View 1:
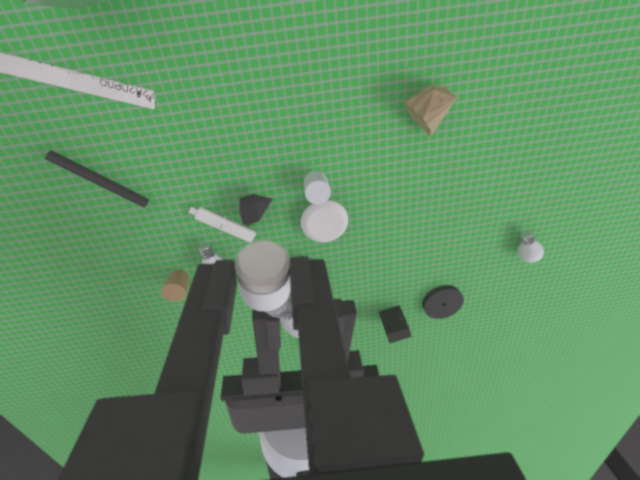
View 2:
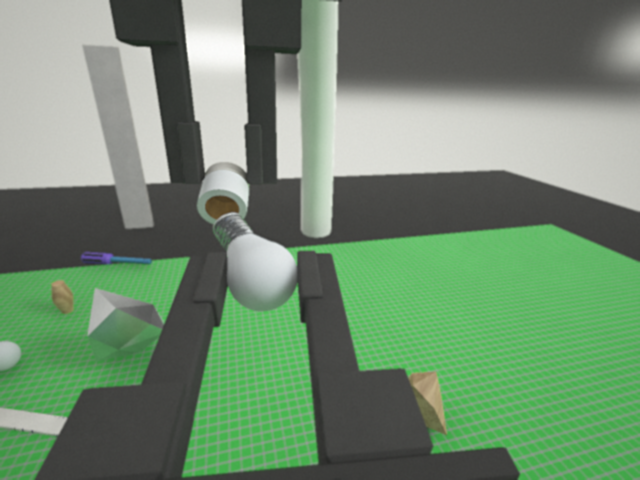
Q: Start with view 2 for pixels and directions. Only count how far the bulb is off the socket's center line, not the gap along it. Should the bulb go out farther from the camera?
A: Yes
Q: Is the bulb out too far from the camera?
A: No
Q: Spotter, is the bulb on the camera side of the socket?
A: Yes
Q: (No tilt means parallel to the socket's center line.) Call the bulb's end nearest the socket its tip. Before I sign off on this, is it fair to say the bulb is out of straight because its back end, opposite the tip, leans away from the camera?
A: Yes
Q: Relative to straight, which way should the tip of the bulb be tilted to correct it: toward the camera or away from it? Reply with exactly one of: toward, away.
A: away
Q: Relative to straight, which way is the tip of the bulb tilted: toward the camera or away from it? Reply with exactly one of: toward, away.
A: toward
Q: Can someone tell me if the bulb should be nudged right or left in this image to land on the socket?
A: It should be nudged left.
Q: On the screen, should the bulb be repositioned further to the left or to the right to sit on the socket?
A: It should be repositioned further to the left.
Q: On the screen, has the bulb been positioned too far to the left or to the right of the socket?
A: It has been positioned too far to the right.
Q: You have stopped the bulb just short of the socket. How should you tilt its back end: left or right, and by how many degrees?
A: Left, 33°
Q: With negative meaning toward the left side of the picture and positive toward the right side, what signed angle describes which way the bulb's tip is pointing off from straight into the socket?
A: -33°
